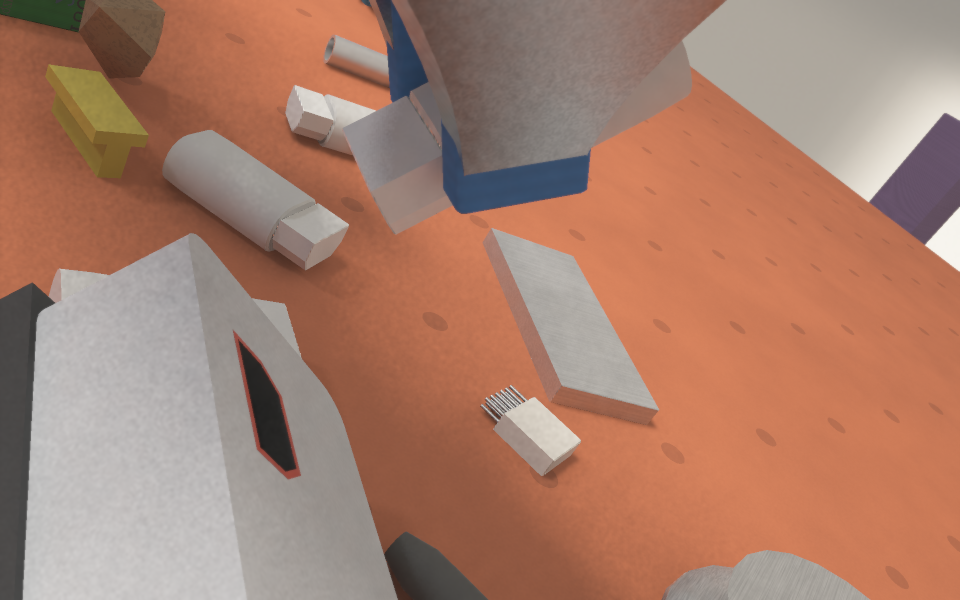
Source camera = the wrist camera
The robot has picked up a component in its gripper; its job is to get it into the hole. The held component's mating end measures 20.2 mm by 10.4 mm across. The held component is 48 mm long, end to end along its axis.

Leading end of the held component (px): x=369, y=185
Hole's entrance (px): x=268, y=410
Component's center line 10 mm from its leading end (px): x=428, y=155
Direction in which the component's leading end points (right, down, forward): [-0.89, 0.46, -0.02]
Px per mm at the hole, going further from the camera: 2.1
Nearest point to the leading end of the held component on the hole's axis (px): x=438, y=321
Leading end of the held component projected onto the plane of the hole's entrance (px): x=209, y=268
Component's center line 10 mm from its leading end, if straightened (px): x=428, y=155
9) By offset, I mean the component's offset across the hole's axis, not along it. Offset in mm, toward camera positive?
-9.4 mm
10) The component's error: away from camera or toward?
Away from the camera.
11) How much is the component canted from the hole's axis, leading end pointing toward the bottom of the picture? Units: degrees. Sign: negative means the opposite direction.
0
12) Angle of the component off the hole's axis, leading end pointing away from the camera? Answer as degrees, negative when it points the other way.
0
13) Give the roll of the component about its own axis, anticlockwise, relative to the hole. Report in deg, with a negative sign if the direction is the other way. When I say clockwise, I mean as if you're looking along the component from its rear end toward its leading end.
-4
